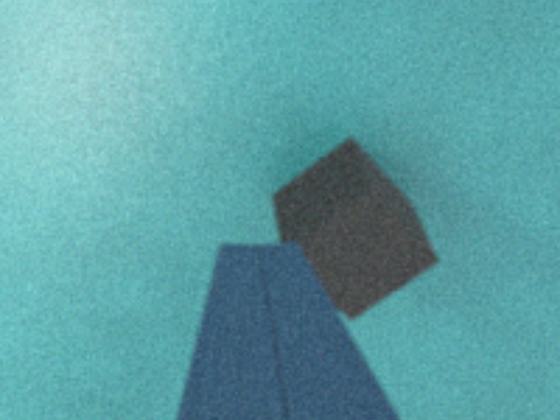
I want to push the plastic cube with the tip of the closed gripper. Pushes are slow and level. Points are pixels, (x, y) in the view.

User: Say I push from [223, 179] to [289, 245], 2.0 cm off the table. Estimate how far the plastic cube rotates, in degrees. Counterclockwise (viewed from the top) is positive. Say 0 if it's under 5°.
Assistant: 30
